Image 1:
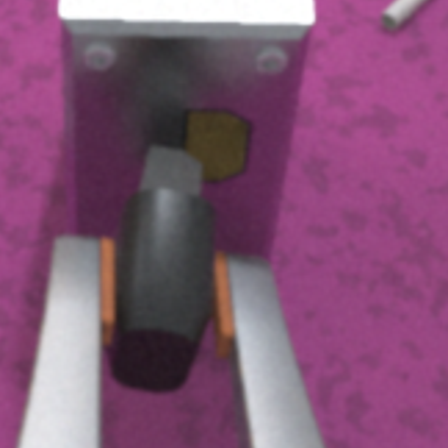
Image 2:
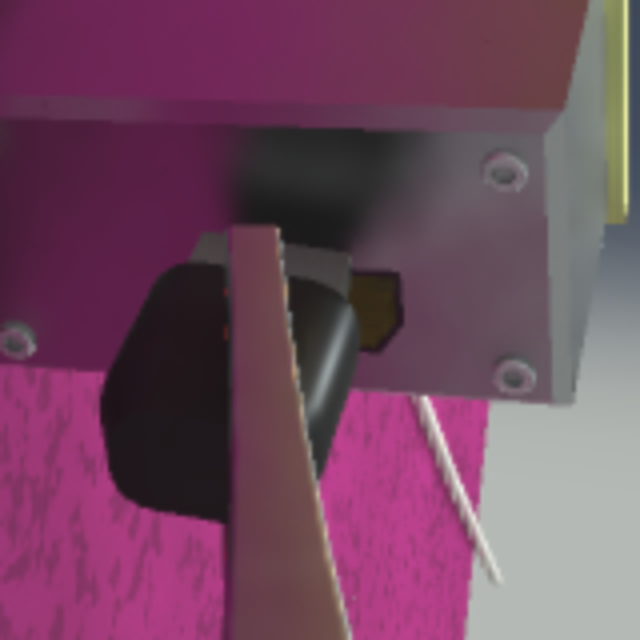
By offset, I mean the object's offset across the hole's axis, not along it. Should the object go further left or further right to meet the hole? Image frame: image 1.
right

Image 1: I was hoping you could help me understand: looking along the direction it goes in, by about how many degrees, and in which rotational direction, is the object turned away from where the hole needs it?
8° clockwise

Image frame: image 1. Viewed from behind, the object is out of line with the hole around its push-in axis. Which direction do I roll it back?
Counterclockwise

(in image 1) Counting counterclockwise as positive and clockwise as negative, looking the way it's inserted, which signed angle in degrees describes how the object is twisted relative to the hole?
-8°

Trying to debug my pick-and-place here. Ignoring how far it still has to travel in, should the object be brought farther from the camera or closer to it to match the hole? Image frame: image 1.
Closer

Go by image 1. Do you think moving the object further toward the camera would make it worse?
No

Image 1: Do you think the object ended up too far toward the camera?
No

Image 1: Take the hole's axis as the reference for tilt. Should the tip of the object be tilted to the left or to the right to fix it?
The tip should be tilted to the left.

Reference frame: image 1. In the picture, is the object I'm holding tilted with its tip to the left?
No

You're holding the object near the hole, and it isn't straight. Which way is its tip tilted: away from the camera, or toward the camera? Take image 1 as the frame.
away

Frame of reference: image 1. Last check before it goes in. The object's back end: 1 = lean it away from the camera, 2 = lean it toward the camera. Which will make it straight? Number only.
1
